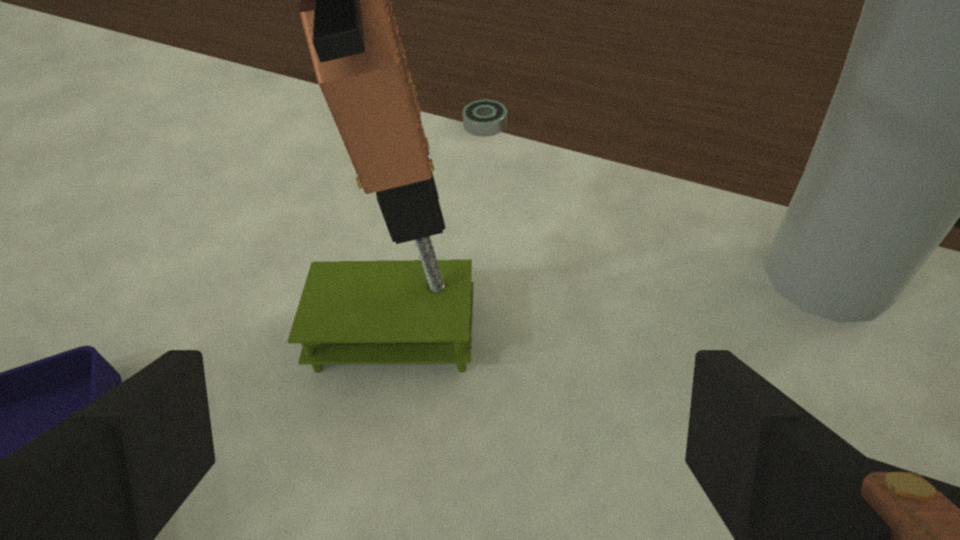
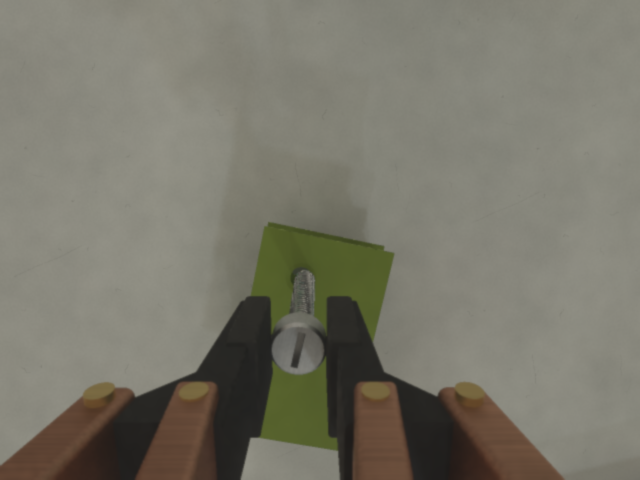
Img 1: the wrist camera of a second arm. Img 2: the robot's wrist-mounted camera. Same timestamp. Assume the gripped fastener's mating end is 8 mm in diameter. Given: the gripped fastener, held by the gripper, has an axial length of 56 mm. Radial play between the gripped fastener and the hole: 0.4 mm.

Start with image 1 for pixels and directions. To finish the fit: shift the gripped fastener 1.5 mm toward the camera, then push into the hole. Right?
No. That move goes the wrong way. Tilt the gripped fastener's back end 6° right and 3° toward the camera, pivoting on its tip. Move the gripped fastener 1.5 mm away from the camera. Then guide it straight in.
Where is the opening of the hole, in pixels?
(437, 285)
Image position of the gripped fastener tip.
(437, 286)
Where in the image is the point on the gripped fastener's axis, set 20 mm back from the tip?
(428, 260)
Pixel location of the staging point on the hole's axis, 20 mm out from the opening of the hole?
(433, 259)
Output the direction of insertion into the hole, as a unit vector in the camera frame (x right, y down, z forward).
[0.04, 0.67, 0.74]
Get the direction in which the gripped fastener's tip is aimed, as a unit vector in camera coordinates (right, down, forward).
[0.15, 0.68, 0.71]
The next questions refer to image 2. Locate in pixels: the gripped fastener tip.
(304, 279)
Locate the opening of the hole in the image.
(301, 278)
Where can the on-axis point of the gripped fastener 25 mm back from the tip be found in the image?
(302, 303)
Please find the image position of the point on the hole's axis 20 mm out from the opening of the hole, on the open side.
(301, 291)
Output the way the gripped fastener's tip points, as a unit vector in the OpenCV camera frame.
[0.00, -0.24, 0.97]
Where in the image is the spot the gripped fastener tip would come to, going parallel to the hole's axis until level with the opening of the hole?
(304, 278)
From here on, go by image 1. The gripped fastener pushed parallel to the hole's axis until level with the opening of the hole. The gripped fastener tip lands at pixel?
(437, 287)
